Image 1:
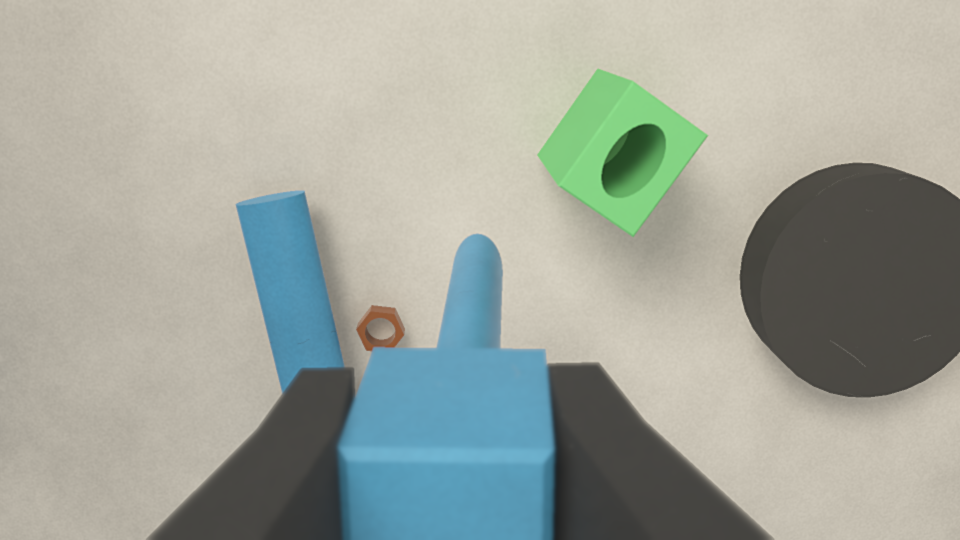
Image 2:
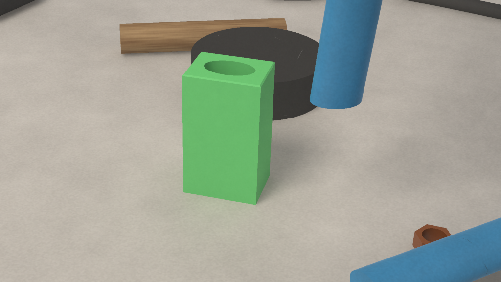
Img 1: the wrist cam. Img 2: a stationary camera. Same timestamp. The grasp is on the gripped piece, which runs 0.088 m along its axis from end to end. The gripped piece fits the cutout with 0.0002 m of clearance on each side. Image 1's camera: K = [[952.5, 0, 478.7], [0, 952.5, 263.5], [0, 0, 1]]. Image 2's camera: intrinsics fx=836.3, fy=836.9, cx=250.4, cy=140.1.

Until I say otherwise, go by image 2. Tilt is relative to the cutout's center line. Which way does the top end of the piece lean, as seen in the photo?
Right
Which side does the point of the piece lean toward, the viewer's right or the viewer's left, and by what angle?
The viewer's left, 4°
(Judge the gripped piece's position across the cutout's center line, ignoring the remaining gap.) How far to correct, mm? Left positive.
30 mm
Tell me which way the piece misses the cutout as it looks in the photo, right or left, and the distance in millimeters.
Right, 30 millimeters
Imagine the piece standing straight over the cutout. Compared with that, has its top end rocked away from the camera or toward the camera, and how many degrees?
Toward the camera, 3 degrees.
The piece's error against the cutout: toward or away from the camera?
Toward
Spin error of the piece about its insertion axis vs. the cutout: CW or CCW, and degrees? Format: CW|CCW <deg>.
CCW 35
